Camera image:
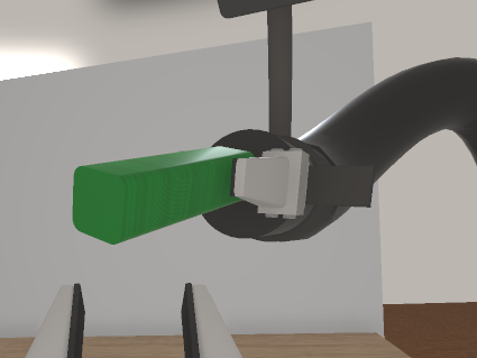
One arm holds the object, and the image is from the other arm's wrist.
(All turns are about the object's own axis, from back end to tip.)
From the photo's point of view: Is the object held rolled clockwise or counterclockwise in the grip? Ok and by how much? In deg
Clockwise, 10.1 deg

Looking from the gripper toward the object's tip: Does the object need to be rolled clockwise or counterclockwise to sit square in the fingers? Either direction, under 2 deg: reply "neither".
Clockwise

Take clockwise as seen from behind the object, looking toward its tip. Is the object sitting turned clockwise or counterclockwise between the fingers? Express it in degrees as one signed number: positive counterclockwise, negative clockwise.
10.1
